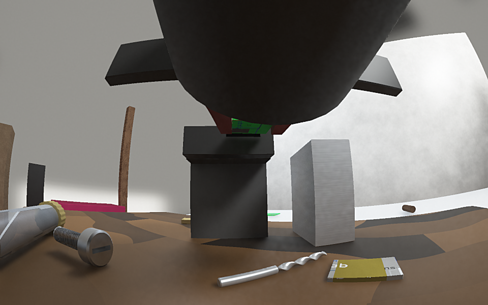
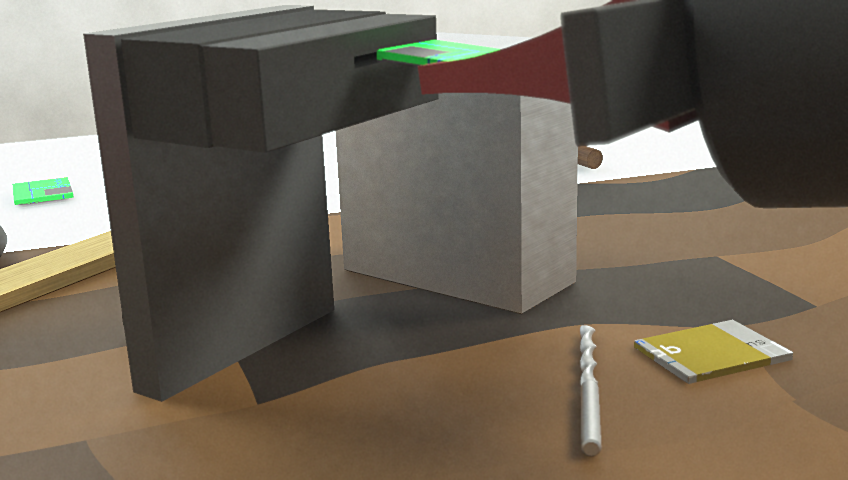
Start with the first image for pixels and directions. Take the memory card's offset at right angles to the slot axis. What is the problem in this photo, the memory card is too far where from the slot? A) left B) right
B
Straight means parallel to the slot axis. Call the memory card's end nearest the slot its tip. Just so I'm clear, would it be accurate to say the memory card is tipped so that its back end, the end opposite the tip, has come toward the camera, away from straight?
Yes
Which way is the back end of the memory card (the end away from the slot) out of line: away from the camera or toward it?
Toward it
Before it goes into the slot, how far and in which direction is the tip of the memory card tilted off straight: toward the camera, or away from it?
4.4° away from the camera
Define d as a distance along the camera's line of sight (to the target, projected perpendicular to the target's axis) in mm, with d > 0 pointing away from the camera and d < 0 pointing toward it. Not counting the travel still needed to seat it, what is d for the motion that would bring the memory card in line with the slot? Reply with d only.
-2.1
